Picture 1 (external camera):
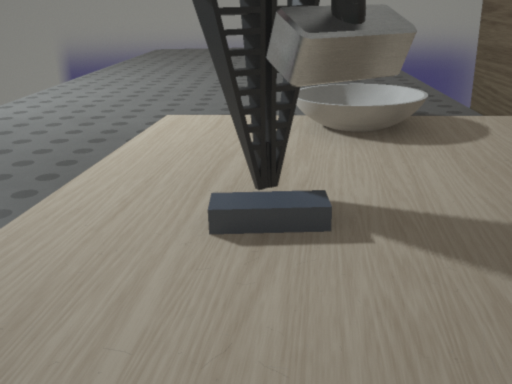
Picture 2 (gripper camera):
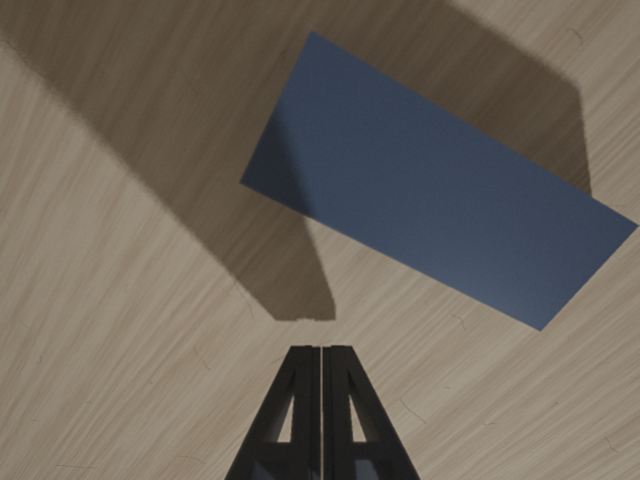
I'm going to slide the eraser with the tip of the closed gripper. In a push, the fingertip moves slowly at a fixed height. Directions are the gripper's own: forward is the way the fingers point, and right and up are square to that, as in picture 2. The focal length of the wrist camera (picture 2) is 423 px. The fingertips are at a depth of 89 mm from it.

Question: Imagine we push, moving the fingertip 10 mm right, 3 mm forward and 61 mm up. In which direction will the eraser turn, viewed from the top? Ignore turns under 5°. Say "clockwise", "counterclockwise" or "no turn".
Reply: clockwise

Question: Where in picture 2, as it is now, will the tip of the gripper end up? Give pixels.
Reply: (384, 28)

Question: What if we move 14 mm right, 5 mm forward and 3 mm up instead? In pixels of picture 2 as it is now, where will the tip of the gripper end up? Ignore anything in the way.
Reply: (383, 325)
